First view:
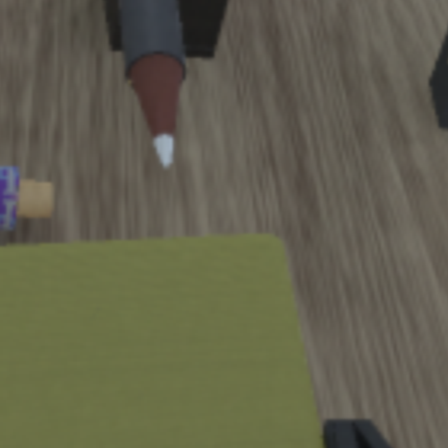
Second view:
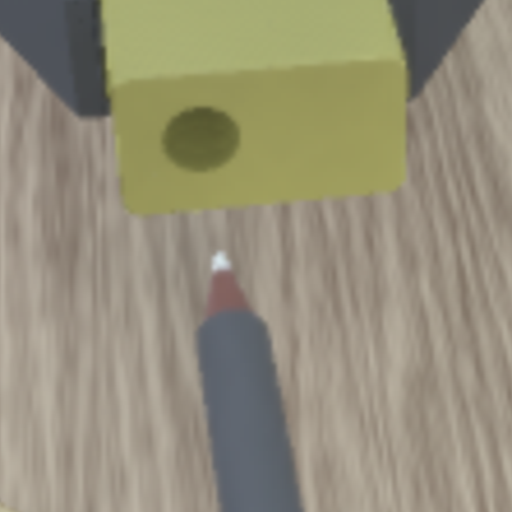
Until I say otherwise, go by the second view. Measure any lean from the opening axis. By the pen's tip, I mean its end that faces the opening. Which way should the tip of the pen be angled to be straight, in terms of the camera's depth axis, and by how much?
Toward the camera, 3°

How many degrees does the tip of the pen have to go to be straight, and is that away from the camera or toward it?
3°, toward the camera

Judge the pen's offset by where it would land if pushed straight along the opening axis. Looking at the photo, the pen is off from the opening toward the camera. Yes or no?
No

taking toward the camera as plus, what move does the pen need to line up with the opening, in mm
+1.5 mm
